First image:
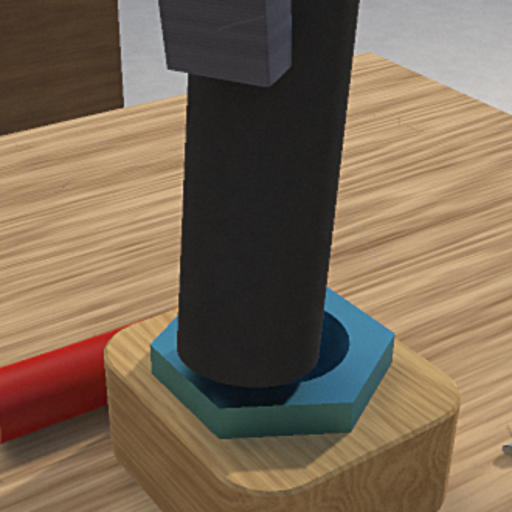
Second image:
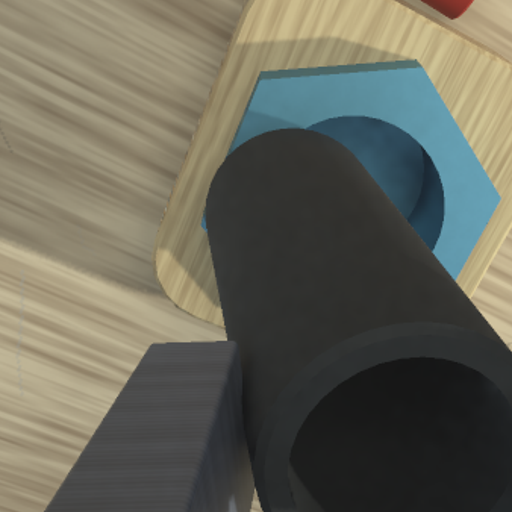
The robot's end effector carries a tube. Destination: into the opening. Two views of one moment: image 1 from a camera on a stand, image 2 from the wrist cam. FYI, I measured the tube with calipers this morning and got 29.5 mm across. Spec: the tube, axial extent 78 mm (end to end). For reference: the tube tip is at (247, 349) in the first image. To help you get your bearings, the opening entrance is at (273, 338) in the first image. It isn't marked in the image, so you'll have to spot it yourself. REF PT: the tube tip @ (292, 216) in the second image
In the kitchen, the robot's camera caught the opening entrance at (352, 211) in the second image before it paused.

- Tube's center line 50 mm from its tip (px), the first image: (266, 114)
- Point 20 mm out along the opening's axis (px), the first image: (275, 259)
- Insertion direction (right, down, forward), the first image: [0.00, 0.84, 0.55]
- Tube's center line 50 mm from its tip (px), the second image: (349, 340)
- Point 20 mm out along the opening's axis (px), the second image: (362, 250)
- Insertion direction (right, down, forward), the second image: [-0.11, -0.51, 0.85]
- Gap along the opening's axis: 0.35 cm
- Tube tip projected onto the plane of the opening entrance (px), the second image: (292, 210)
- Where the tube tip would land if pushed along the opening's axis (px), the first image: (247, 363)

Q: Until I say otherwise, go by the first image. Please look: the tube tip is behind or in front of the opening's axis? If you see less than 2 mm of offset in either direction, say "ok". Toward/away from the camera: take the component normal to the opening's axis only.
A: In front

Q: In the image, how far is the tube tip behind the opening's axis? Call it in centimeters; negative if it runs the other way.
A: -0.92

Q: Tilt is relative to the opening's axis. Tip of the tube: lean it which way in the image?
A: Right

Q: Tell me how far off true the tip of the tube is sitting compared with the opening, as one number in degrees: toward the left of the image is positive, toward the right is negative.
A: 3°

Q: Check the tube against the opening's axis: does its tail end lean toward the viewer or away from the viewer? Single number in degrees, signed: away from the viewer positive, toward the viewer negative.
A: 6
